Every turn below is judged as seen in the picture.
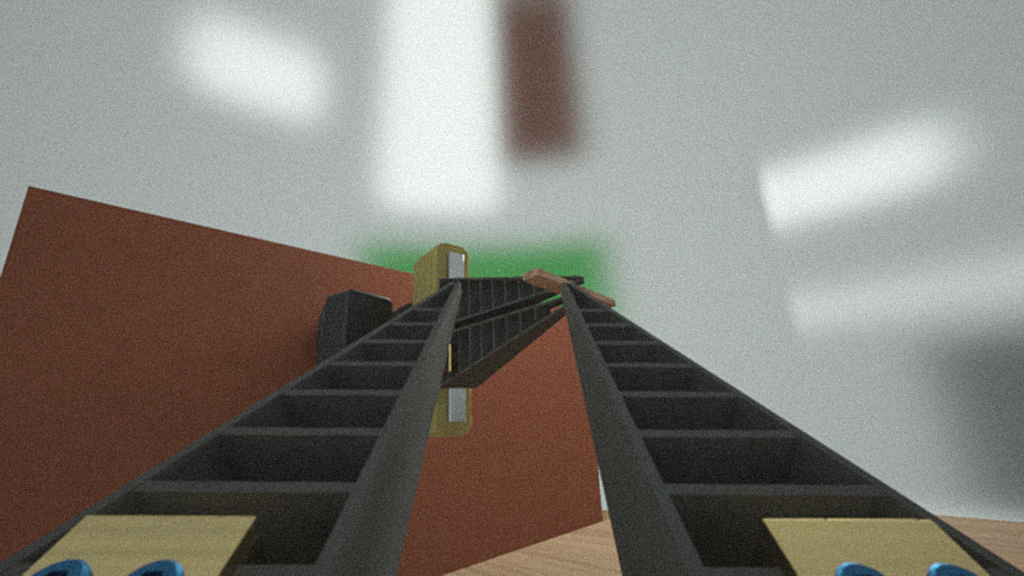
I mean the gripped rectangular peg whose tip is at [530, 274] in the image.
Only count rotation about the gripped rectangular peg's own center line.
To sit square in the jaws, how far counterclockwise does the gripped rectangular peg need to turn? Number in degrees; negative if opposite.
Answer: -9
